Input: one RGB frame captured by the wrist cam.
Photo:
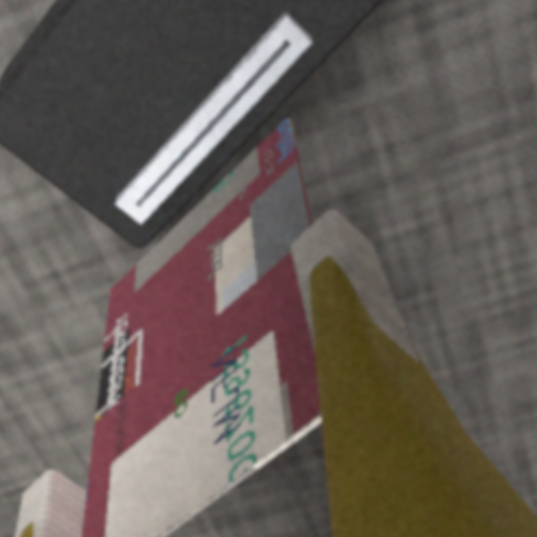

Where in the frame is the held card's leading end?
(194, 209)

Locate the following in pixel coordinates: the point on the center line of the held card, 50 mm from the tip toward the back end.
(196, 354)

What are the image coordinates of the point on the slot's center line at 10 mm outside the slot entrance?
(208, 145)

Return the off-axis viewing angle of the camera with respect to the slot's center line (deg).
22 deg

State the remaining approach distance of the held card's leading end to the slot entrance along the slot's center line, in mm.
41.6 mm

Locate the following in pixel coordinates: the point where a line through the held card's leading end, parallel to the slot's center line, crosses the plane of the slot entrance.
(196, 132)

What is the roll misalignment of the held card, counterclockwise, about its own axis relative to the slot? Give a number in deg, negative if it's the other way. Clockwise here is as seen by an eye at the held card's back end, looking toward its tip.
-1

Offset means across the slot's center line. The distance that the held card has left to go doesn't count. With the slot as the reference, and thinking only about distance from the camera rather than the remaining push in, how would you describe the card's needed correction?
Closer to the camera

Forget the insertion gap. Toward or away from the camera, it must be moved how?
Toward the camera

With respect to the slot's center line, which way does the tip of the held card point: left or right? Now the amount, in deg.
left, 1 deg
